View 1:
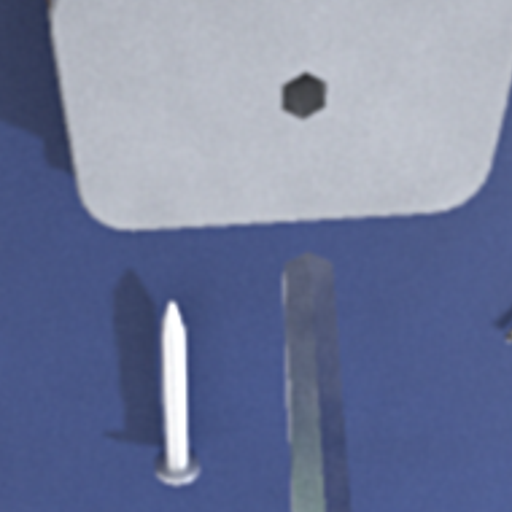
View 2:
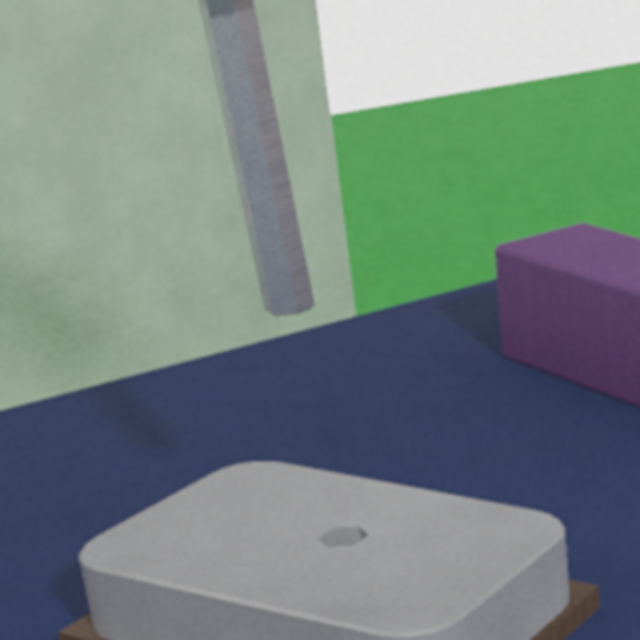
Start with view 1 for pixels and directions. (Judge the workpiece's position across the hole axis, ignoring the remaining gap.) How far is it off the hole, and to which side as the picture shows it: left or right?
4.0 mm to the left

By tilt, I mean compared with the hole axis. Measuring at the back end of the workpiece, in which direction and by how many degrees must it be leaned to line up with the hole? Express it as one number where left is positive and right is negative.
-4°

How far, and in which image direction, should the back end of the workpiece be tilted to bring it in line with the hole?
4° to the right
